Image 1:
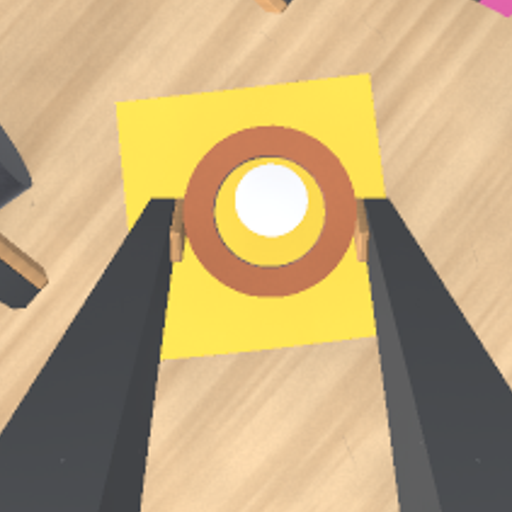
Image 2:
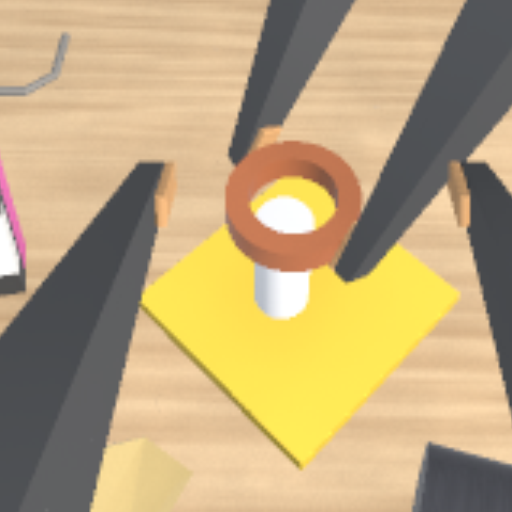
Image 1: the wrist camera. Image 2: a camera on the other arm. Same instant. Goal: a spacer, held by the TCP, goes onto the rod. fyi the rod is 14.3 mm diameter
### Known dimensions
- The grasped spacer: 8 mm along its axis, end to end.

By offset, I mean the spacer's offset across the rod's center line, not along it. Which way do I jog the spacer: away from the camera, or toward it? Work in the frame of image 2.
toward
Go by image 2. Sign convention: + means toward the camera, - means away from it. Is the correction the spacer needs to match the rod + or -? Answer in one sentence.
The correction is +.
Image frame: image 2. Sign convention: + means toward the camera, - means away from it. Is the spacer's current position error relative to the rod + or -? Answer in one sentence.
The error is -.
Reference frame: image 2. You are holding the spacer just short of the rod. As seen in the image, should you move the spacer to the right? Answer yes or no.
No
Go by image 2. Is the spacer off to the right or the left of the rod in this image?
The right
